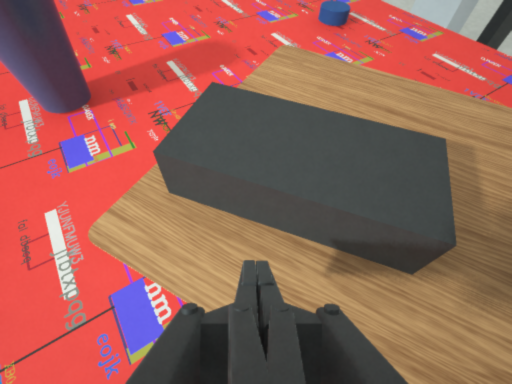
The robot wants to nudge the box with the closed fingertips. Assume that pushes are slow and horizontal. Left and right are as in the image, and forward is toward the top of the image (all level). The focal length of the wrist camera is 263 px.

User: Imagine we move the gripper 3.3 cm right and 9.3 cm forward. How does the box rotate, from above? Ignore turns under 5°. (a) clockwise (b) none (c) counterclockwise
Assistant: b
